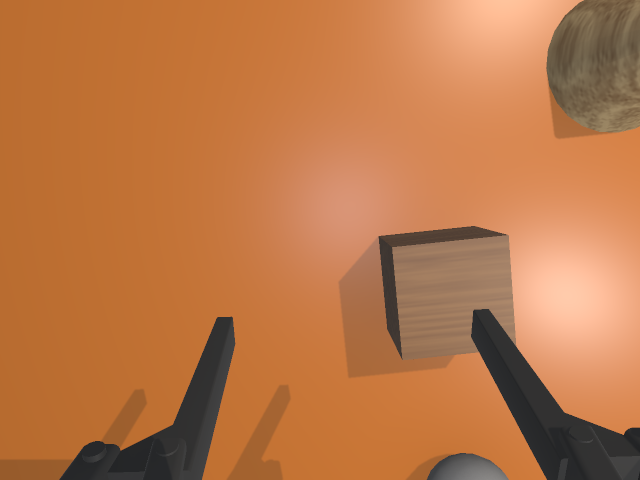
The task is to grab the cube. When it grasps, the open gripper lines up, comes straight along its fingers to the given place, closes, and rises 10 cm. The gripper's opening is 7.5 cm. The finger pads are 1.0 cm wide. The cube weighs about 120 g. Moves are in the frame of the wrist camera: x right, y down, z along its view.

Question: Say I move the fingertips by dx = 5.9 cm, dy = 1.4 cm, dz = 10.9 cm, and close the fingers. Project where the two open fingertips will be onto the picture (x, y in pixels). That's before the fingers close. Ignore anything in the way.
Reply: (381, 321) and (525, 317)

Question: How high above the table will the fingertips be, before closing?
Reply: 5.6 cm

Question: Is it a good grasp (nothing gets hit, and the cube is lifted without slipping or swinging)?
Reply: Yes
